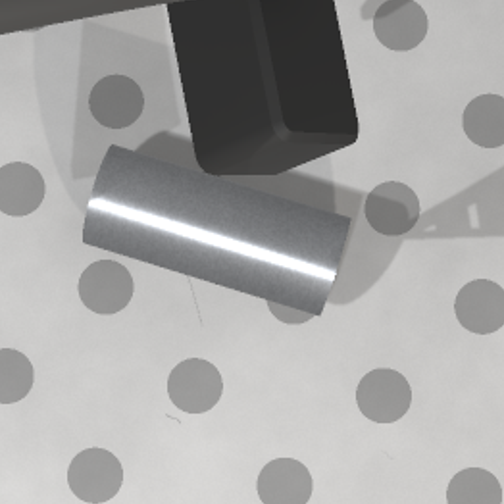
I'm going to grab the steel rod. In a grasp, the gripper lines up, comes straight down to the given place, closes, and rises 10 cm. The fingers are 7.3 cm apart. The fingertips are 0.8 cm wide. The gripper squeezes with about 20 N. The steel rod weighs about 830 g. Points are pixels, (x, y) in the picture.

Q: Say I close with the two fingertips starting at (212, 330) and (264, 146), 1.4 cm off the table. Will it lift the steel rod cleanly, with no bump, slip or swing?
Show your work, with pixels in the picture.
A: Way in: clear.
The fingers overlap it by 2.4 cm from their tips.
Width at the pads: 3.8 cm
Once gripped, the pads press on it head-on.
Weight: about 830 g
Center of mass: (216, 230), 0.8 cm horizontally from the middle of where it's gripped
The pads can hold that.
Answer: Yes.
